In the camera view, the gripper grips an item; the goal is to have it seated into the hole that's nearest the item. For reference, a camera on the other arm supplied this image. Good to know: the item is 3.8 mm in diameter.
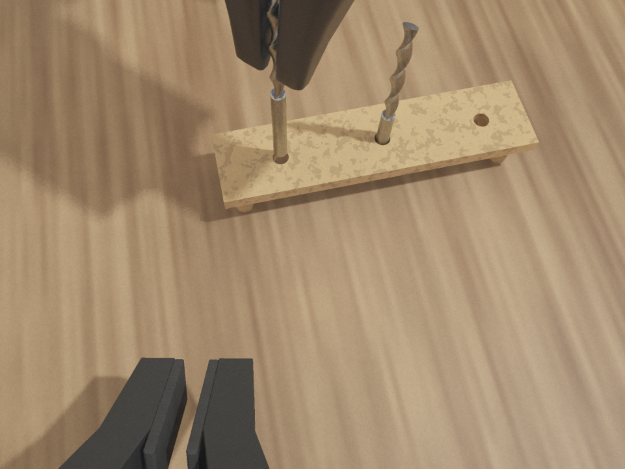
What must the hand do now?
It's lined up and straight, so guide it straight in.
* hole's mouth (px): (280, 157)
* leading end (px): (280, 152)
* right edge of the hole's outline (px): (288, 156)
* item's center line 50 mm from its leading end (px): (275, 19)
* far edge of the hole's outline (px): (280, 150)
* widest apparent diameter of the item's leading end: 14 px
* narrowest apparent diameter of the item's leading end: 12 px
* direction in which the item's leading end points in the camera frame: [0.00, 0.40, 0.91]
